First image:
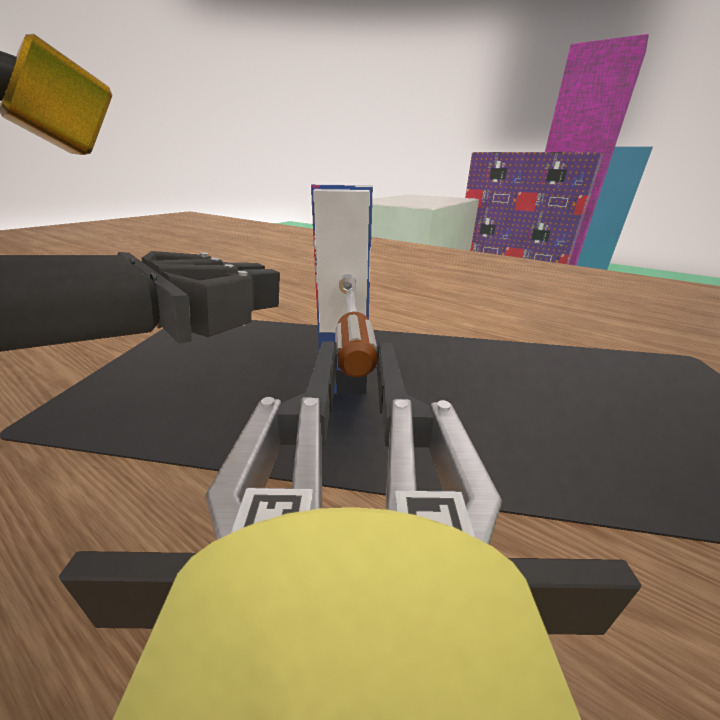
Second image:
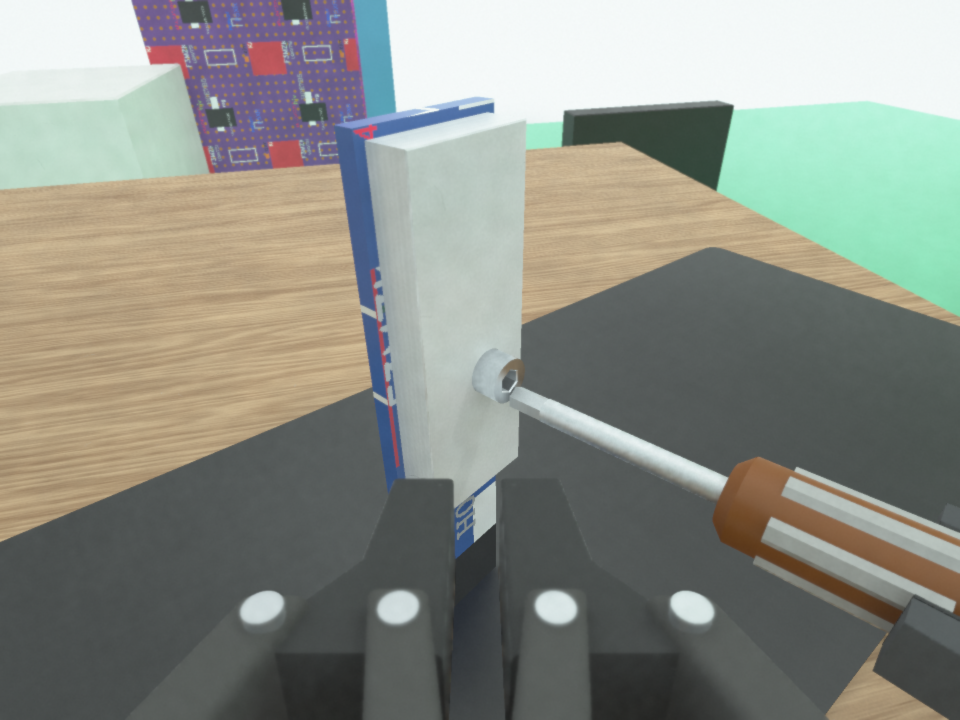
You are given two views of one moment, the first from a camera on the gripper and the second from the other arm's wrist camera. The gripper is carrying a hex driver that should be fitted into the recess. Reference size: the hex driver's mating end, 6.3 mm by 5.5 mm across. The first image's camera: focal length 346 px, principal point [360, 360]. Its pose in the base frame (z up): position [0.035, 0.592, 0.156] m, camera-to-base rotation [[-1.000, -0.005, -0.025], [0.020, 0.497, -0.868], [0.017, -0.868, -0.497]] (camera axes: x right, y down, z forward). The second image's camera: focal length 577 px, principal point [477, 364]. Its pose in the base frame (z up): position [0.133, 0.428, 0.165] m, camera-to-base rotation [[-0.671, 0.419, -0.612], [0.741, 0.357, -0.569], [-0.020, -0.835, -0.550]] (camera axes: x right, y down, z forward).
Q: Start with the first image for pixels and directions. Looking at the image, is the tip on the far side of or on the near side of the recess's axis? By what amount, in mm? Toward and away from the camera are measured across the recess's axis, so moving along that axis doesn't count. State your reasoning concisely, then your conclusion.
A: The first image: tip at [350, 293], recess at [347, 285]
The second image: tip at [514, 396], recess at [509, 381]
Let g be the gap along the axis, d the offset away from the first image's camera, and s the offset to the right in the first image
s ≈ 2.0 mm
In the first image it looks 5.4 mm out along the axis: 0.3 g + 0.95 d - 0.01 s = 5.4
In the second image it looks 2.9 mm out along the axis: 0.86 g + 0.34 d + 0.39 s = 2.9
Solving: g = 0.2 mm, d = 5.6 mm
Answer: 5.6 mm to the far side
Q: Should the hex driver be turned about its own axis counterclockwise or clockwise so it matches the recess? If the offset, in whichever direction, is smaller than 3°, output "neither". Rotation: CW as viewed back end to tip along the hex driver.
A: neither
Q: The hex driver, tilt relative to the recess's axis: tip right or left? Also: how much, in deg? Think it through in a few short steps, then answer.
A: Tip at [350, 293]
50 mm back along its center line: [353, 321]
If it were straight, that would be at [349, 321]
The difference has a component of 3.6 px right
At about 1.67 px/mm, that's 3.6 / 1.67 = 2.2 mm
Its back end leans asin(2.2 / 50) = 3° that way, so its tip points left
Answer: 3° left
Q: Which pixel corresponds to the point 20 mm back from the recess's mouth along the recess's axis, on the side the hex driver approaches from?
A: [347, 295]
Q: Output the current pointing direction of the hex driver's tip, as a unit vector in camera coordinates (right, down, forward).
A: [-0.06, -0.50, 0.87]
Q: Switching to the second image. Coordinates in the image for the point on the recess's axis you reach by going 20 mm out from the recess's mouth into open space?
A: [574, 412]
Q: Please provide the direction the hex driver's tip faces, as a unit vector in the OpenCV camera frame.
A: [-0.77, -0.34, 0.54]
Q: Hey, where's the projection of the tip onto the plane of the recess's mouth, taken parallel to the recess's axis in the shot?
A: [513, 395]
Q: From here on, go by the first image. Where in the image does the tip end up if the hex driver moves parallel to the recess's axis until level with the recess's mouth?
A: [350, 293]
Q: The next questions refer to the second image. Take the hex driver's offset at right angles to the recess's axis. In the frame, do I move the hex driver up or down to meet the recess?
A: up
